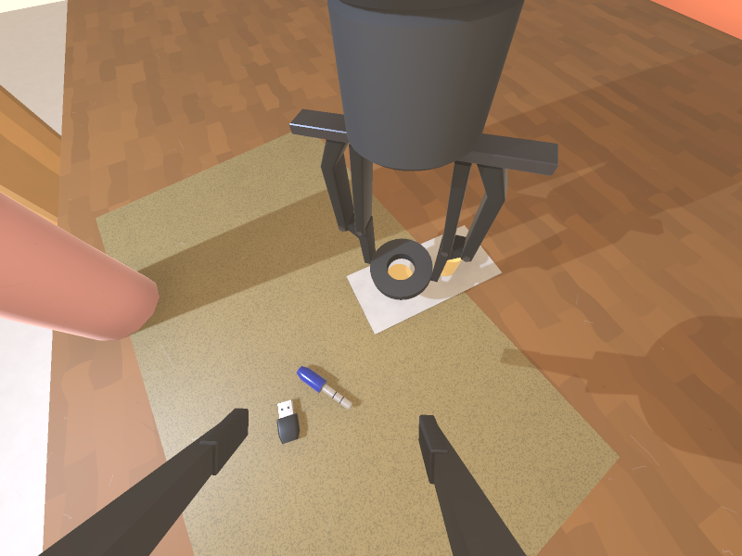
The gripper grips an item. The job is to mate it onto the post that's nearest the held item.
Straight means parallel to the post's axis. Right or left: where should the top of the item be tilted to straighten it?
right

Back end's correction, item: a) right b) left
a

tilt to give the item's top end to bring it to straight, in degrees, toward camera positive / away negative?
-8°
